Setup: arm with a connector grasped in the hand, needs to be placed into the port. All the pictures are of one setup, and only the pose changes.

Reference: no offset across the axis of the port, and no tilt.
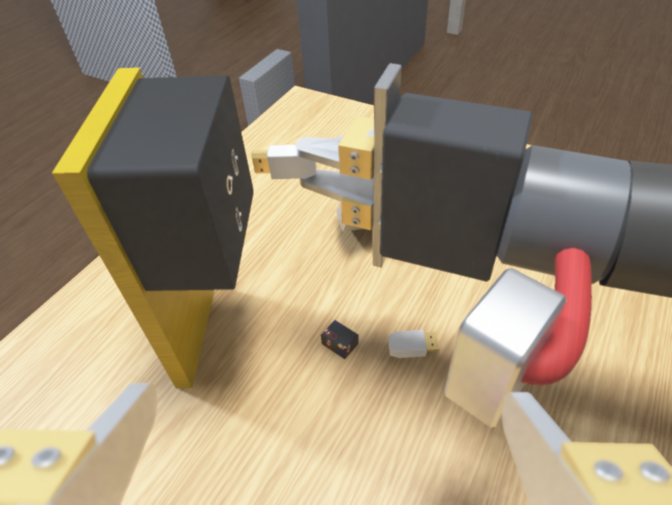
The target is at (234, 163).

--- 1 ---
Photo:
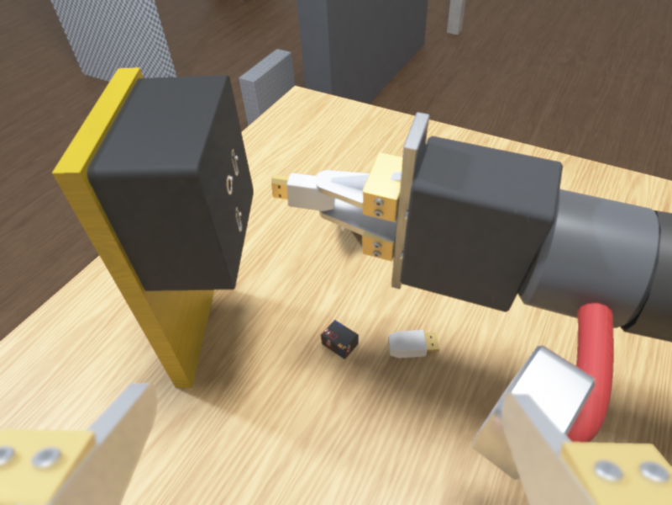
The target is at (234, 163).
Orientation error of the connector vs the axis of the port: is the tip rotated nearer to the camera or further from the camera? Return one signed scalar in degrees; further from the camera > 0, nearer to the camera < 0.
4.2
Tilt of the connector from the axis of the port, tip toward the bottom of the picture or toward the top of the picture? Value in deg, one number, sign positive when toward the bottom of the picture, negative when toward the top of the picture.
-8.9

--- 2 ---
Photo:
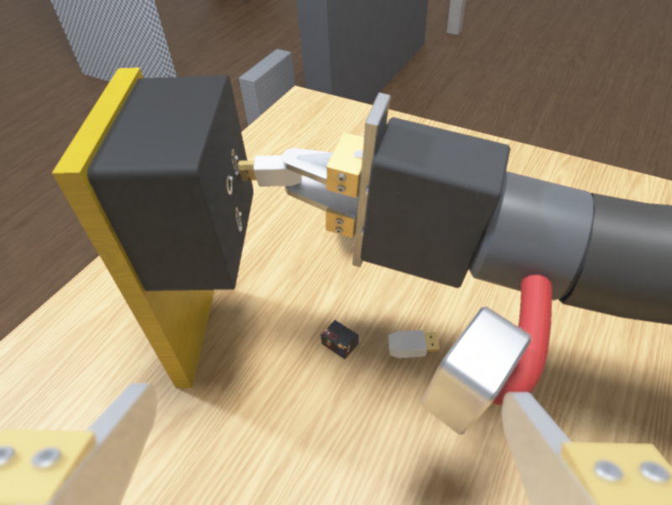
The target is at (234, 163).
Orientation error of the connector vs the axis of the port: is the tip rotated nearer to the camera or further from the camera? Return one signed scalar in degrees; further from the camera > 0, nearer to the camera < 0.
0.0
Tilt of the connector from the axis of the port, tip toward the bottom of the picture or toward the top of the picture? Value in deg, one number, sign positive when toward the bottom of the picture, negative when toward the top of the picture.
0.0

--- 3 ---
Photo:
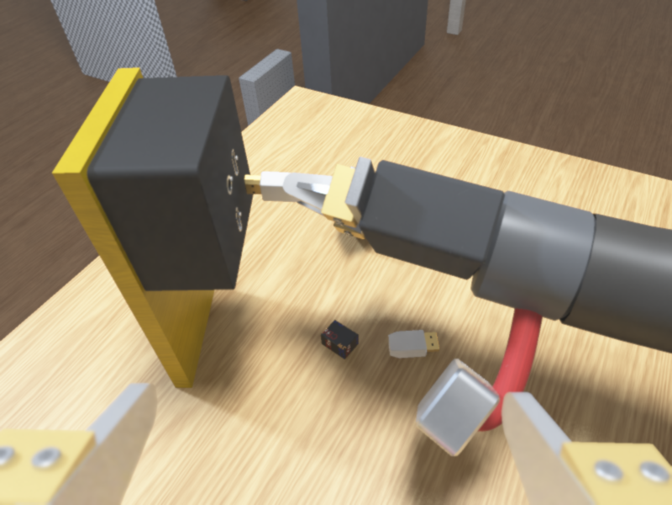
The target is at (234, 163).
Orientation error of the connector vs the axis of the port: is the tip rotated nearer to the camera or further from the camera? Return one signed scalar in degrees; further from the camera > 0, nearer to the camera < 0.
-3.2
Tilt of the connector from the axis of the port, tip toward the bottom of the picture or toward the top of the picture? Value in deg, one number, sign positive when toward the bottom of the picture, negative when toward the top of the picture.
-4.0

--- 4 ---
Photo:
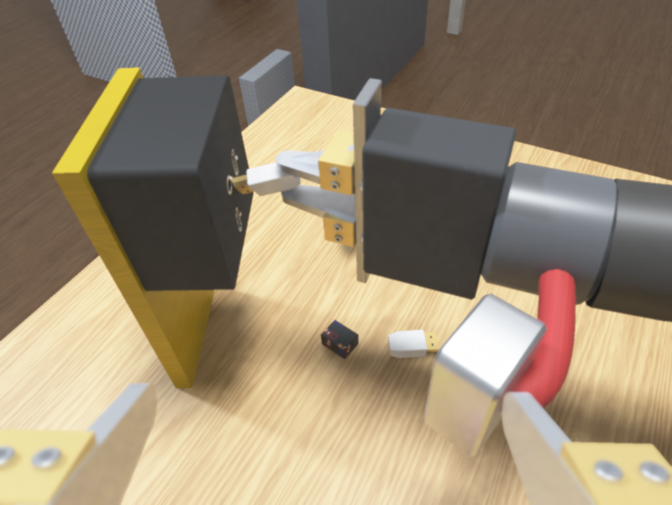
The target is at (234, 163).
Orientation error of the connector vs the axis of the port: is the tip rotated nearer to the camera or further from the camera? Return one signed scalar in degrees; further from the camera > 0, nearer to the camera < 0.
9.5
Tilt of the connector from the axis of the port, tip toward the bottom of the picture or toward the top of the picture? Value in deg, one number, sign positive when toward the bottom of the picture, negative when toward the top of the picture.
11.3
